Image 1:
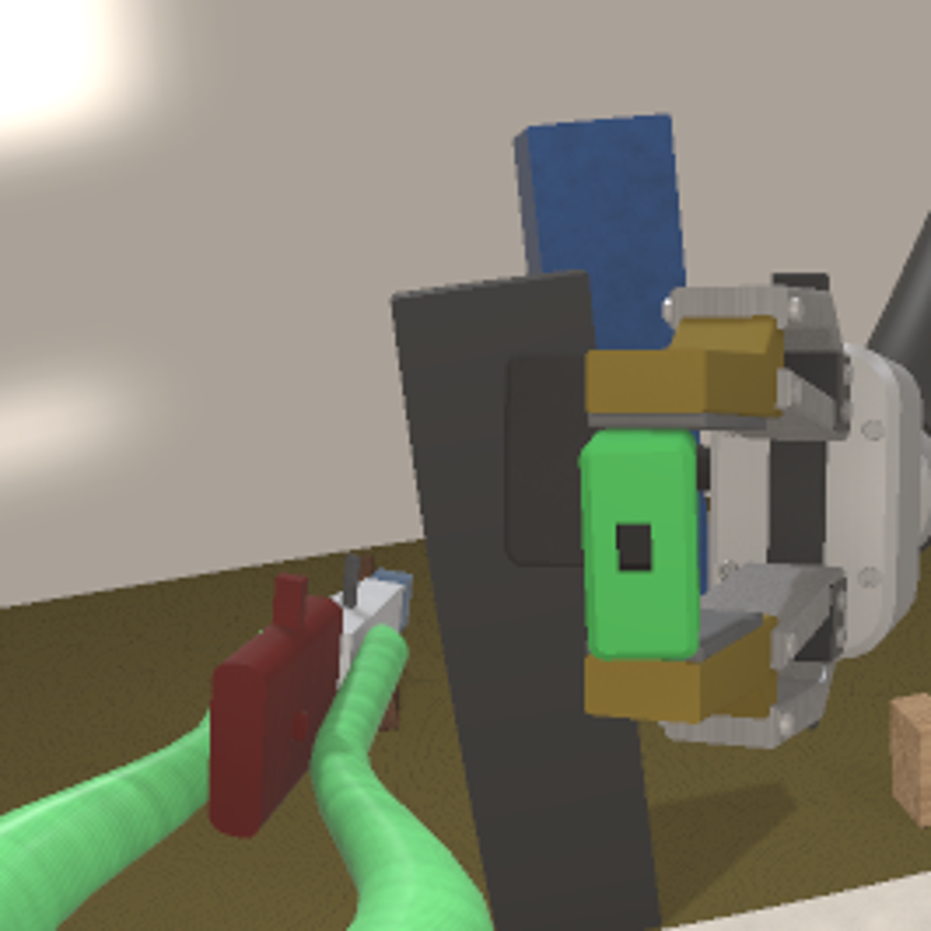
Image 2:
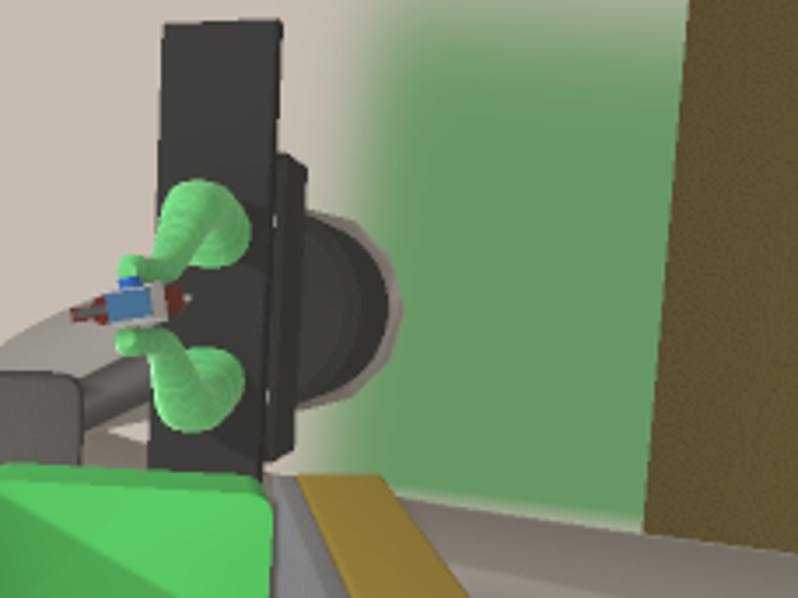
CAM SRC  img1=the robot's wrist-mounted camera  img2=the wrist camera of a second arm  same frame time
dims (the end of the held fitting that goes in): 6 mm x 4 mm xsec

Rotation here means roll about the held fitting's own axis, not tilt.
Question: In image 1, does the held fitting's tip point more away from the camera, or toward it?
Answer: Away
